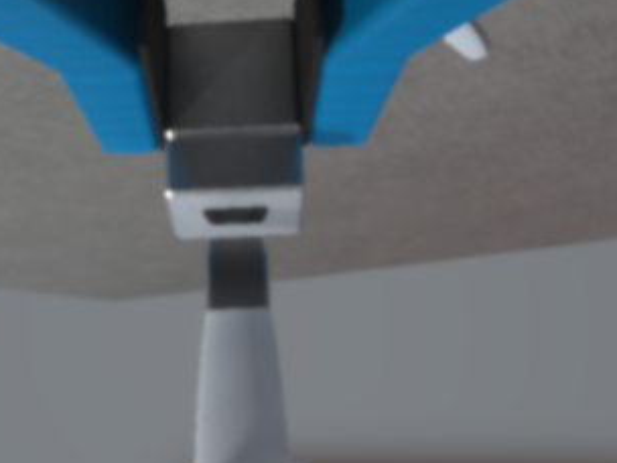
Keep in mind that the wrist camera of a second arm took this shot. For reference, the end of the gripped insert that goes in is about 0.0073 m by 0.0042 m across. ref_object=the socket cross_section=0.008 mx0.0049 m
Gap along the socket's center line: 4 mm
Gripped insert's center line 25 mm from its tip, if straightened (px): (242, 453)
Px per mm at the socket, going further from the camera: 3.5

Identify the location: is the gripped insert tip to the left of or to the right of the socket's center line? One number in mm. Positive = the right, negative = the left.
0

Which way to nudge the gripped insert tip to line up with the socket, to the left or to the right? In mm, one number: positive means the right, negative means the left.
0

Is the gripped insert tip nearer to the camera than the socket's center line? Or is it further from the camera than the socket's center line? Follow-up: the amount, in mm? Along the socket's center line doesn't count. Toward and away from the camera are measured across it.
0 mm

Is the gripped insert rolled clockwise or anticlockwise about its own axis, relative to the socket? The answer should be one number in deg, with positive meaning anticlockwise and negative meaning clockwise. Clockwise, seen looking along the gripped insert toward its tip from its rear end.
0
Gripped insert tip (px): (236, 243)
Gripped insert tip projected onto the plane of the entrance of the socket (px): (236, 216)
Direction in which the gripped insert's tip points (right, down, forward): [-0.01, -0.96, 0.28]
